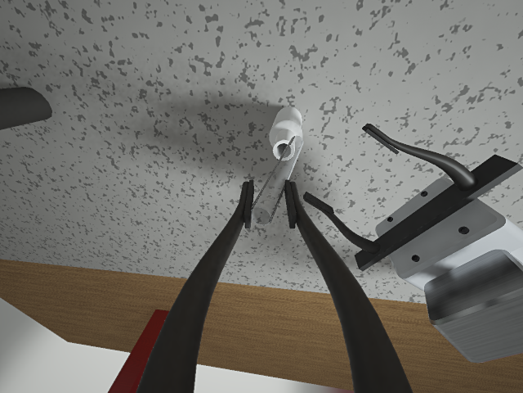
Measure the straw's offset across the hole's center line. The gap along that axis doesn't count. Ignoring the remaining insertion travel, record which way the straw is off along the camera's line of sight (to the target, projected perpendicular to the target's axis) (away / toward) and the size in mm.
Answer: Toward, 13.1 mm

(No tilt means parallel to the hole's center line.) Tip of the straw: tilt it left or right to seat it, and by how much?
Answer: Left by 9°

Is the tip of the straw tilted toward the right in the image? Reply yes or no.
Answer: yes

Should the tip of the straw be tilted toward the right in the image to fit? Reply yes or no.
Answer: no

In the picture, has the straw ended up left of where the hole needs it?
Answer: No

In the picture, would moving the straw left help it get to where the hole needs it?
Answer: Yes

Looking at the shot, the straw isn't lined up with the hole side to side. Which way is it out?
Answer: Right
